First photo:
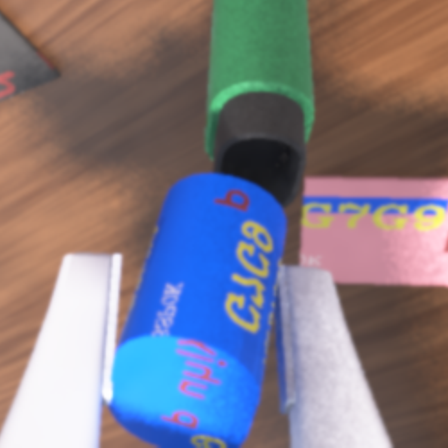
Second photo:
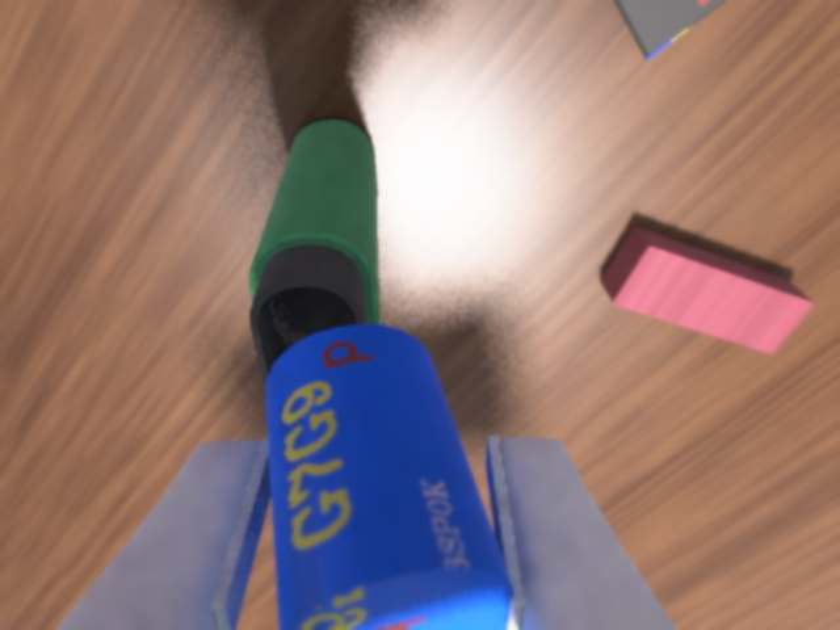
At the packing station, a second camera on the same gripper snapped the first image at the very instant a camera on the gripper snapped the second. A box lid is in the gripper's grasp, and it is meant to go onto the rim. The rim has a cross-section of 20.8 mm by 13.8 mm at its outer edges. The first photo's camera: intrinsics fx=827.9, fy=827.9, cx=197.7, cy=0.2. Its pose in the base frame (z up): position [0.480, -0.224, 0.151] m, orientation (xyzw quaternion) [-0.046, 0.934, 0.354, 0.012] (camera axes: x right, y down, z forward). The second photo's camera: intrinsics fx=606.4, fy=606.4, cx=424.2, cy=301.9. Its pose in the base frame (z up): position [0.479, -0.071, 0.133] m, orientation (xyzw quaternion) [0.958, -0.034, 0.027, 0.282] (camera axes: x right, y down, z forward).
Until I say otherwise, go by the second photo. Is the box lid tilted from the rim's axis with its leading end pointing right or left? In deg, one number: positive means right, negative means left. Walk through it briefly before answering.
Leading end at (353, 407)
20 mm back along its center line: (387, 579)
If it were straight, that would be at (346, 570)
The difference has a component of 42.9 px right
At about 11.68 px/mm, that's 42.9 / 11.68 = 3.7 mm
Its back end leans asin(3.7 / 20) = 11° that way, so its leading end points left
Final answer: -11
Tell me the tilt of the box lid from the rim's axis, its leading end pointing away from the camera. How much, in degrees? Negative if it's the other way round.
-5
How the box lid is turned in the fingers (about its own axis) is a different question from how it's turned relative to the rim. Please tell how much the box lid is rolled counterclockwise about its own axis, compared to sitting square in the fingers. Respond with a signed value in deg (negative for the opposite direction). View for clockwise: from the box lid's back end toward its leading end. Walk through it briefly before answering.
Across its leading end, its midline runs from (271, 421) to (430, 394)
Square in the fingers, that would run from (271, 422) to (430, 393)
So it's rolled about 1° clockwise
Final answer: -1
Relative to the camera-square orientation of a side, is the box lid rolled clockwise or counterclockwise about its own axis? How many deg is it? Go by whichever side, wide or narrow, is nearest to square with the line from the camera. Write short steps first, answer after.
Across its leading end, its midline runs from (271, 421) to (430, 394)
Square to the camera, that would run from (272, 425) to (430, 390)
So it's rolled about 4° clockwise
Final answer: clockwise, 4°
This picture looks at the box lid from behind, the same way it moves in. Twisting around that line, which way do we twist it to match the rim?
Counterclockwise.
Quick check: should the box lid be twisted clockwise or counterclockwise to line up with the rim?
counterclockwise
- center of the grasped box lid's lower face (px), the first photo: (220, 233)
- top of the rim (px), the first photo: (258, 175)
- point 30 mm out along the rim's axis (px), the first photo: (257, 362)
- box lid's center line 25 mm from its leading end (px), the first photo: (182, 390)
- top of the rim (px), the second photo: (311, 348)
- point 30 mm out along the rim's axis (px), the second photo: (281, 560)
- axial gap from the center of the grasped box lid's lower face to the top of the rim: 11.4 mm
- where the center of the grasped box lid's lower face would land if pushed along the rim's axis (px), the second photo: (355, 346)
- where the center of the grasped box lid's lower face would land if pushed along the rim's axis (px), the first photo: (222, 170)
